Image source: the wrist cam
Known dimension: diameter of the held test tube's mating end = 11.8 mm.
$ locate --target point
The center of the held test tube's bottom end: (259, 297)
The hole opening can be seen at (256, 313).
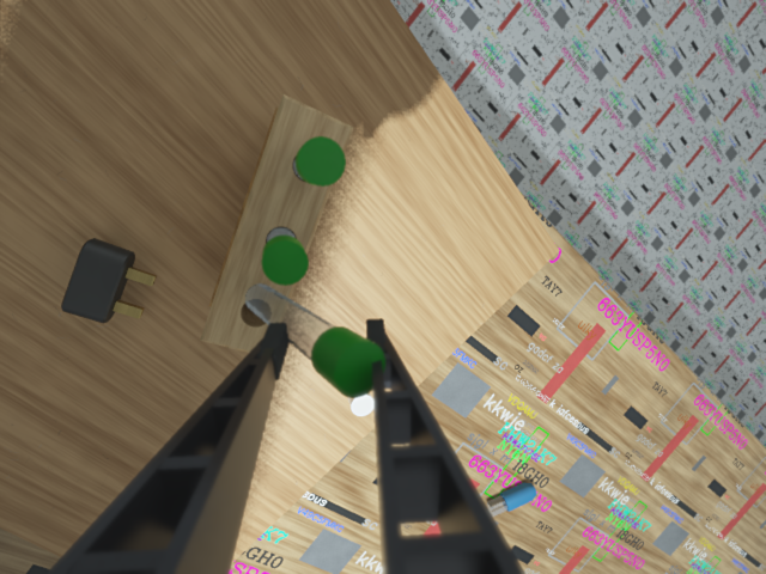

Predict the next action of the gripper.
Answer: Tilt the held test tube's tail end 18° to the left and 5° away from the viewer, pivoting on its tip. Shift the held test tube 0.6 mm to the left and 9.1 mm away from the viewer. Then push it straight in.
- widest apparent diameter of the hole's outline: 31 px
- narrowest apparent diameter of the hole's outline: 28 px
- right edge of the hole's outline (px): (271, 314)
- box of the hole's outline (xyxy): [240, 298, 271, 327]
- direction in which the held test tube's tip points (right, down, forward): [-0.54, -0.18, 0.82]
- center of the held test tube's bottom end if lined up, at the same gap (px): (255, 318)
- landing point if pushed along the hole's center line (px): (259, 292)
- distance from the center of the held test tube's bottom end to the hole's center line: 9.1 mm
